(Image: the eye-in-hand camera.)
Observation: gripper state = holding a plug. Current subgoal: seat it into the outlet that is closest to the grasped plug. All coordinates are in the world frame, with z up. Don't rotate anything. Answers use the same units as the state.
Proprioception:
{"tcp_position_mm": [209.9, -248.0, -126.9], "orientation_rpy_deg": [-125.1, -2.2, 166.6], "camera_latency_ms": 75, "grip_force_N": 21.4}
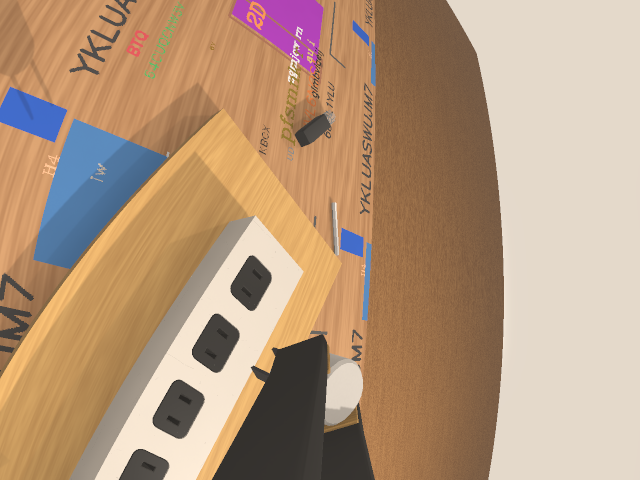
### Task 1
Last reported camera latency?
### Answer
75 ms
